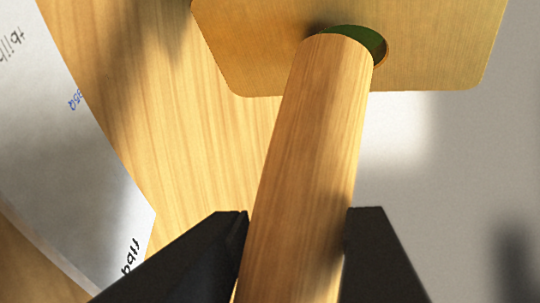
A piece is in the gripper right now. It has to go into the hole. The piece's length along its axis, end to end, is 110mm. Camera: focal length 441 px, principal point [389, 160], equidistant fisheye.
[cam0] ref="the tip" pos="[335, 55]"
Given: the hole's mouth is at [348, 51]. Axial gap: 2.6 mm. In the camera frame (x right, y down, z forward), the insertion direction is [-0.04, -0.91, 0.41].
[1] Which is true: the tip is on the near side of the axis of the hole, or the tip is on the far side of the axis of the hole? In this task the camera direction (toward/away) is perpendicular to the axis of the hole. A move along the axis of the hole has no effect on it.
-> Near side

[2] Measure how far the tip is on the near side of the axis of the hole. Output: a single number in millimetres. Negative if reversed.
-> +1.8

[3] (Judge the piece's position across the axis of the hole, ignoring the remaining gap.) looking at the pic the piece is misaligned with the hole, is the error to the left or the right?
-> to the left

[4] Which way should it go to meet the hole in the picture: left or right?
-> Right

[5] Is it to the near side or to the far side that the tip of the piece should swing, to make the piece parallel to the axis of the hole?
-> Near side
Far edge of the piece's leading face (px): [335, 74]
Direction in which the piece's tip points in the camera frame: [0.11, -0.88, 0.46]
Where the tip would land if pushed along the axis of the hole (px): [335, 47]
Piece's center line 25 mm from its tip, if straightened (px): [333, 135]
